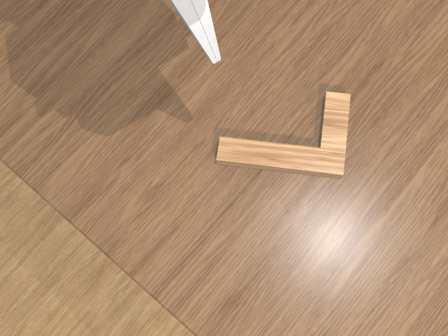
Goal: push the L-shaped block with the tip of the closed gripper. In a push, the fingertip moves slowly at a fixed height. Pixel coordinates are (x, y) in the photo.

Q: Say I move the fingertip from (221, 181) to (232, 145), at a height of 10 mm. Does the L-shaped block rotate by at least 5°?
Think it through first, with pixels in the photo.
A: In the photo, it goes mostly up.
The center of mass is at (298, 146).
The push's line passes left of the center of mass.
Pushing up, left of the center of mass, turns it clockwise.
Answer: Yes
